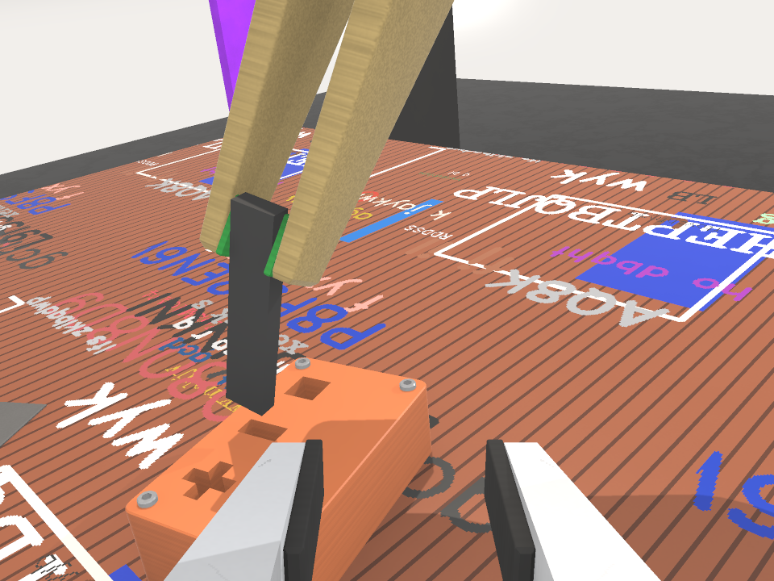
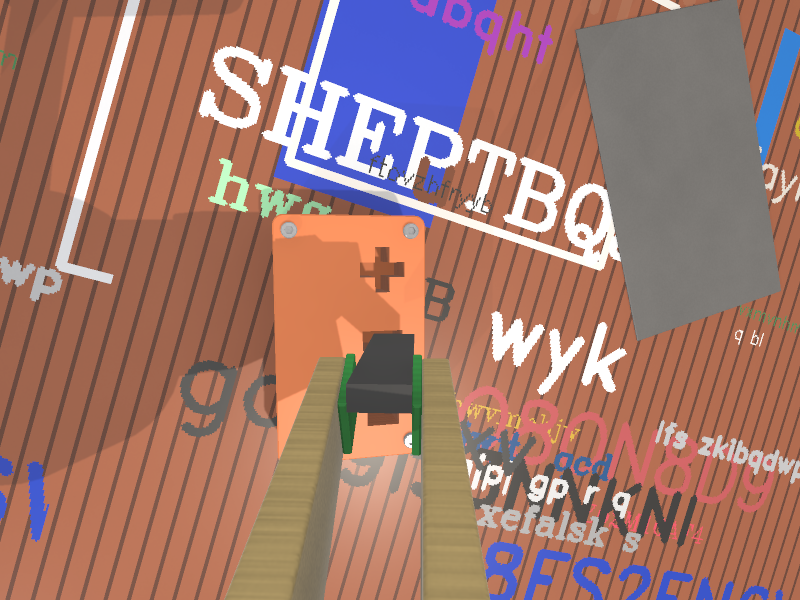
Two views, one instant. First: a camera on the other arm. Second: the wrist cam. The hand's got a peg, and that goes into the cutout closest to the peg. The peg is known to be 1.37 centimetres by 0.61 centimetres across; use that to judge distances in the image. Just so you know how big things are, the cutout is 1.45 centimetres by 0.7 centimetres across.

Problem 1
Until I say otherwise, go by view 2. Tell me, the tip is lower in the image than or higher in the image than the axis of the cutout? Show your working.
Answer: Tip at [394, 342], cutout at [382, 340]
Gap along the axis ≈ 10.8 mm
Pushed straight in, it lands at [387, 337]
Its miss has a component of 2.8 px toward the top of the picture
Scale that way ≈ 2.75 px/mm
Offset = 2.8 / 2.75 = 1.0 mm
Final answer: higher
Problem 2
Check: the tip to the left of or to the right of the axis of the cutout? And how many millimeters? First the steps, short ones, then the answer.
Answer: Tip at [394, 342], cutout at [382, 340]
Gap along the axis ≈ 10.8 mm
Pushed straight in, it lands at [387, 337]
Its miss has a component of 4.8 px to the right
Scale that way ≈ 2.73 px/mm
Offset = 4.8 / 2.73 = 1.8 mm
Final answer: right, 1.8 mm
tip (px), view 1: [249, 401]
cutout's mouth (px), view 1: [262, 430]
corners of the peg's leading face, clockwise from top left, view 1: [225, 397], [238, 387], [274, 405], [261, 416]
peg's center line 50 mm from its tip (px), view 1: [256, 260]
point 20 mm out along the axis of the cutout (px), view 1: [251, 375]
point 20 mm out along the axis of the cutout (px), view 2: [394, 350]
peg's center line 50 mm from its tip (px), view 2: [384, 378]
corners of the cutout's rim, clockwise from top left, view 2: [362, 331], [402, 330], [402, 349], [362, 351]
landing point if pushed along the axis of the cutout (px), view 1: [256, 430]
